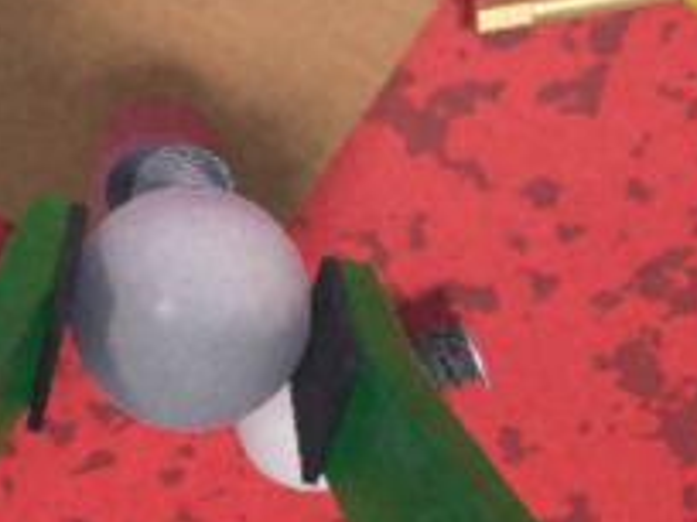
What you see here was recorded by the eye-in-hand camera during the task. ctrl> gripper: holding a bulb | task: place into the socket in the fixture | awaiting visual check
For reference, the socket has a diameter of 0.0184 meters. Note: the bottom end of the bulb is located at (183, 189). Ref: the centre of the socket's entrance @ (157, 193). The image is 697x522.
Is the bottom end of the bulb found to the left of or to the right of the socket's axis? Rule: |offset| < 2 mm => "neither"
Right
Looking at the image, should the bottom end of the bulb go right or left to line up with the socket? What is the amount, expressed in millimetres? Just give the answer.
4.5 mm left
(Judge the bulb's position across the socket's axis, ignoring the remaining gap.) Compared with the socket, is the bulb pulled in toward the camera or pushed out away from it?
Pulled in
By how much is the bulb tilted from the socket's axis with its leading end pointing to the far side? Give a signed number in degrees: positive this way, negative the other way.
-1
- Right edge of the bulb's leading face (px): (230, 190)
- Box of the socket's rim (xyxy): [105, 145, 208, 239]
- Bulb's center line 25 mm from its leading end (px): (187, 263)
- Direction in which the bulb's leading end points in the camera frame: [-0.03, -0.39, 0.92]
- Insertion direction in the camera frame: [-0.01, -0.38, 0.92]
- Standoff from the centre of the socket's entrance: 13.8 mm
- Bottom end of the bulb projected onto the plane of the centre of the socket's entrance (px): (183, 157)
